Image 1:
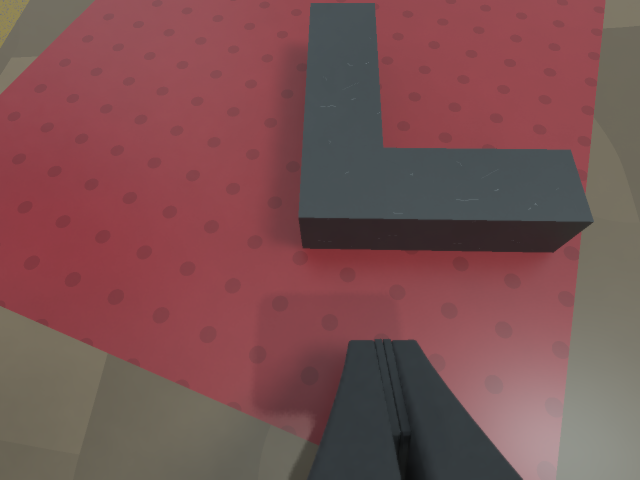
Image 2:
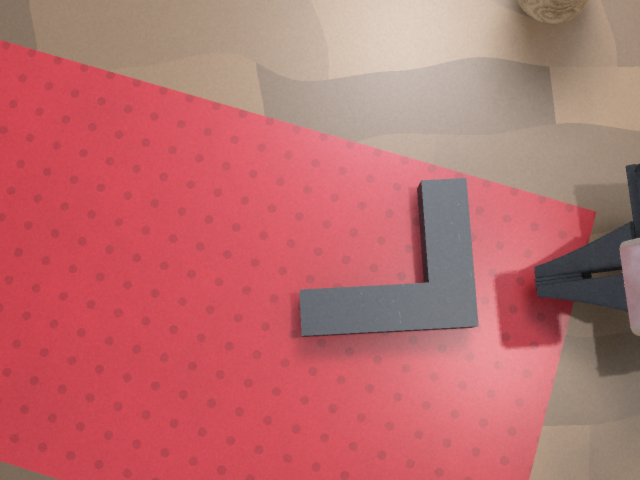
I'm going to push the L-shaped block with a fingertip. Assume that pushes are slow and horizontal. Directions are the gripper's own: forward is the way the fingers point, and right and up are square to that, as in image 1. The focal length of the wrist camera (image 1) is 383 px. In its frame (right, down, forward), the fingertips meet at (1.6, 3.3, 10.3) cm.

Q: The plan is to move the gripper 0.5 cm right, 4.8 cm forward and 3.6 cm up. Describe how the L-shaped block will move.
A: It slides along with almost no turn.
